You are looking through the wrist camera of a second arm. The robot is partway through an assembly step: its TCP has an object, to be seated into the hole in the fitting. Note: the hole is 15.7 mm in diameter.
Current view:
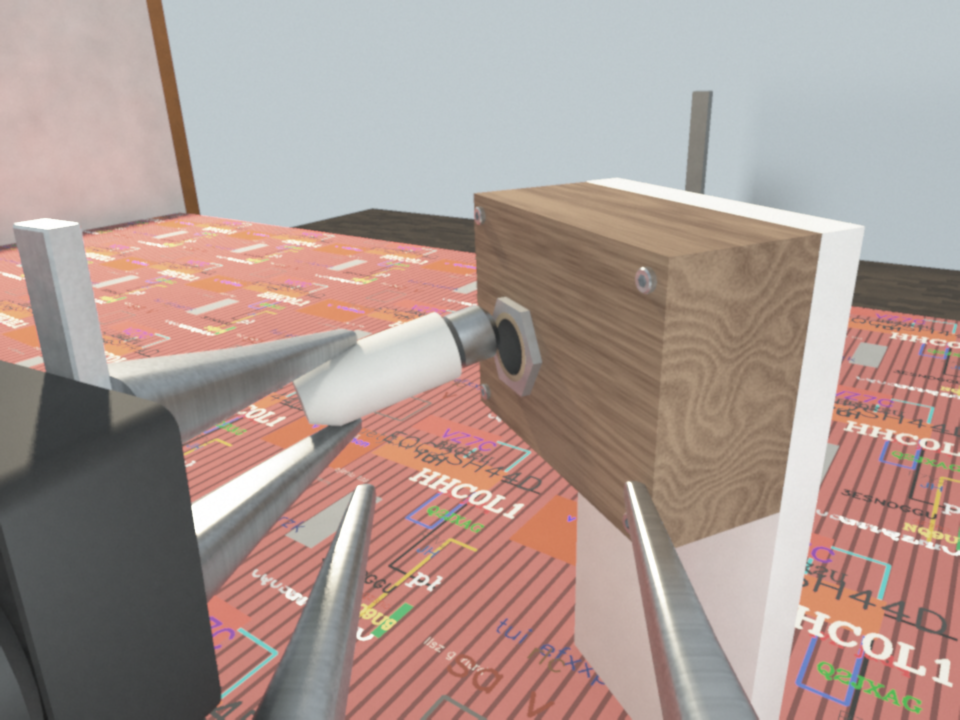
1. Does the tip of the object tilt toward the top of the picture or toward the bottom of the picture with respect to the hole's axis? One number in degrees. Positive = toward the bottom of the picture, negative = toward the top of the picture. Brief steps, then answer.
Tip at x=490, y=328
50 mm back along its center line: x=320, y=393
If it were straight, that would be at x=312, y=360
The difference has a component of 34.7 px toward the bottom of the picture
At about 3.9 px/mm, that's 34.7 / 3.9 = 8.9 mm
Its back end leans asin(8.9 / 50) = 10° that way, so its tip points toward the top of the picture
Answer: -10
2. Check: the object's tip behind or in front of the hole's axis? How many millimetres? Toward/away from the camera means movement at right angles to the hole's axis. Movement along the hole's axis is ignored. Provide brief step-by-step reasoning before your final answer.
Tip at x=490, y=328, hole at x=509, y=347
Gap along the axis ≈ 1.2 mm
Pushed straight in, it lands at x=494, y=327
Its miss has a component of 10.9 px away from the viewer
Scale that way ≈ 1.45 px/mm
Offset = 10.9 / 1.45 = 7.5 mm
Answer: Behind, 7.5 mm
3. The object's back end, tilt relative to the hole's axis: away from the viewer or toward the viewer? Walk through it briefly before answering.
If it were straight, the object would be seen about 67° from end-on
It's seen about 71° from end-on
Its back end leans 71 - 67 = 4° away from the viewer, so its tip points toward the viewer
Answer: Away
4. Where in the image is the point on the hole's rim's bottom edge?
x=514, y=375
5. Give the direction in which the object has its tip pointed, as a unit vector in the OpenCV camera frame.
[0.88, -0.35, 0.30]
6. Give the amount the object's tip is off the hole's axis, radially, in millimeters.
9.7 mm
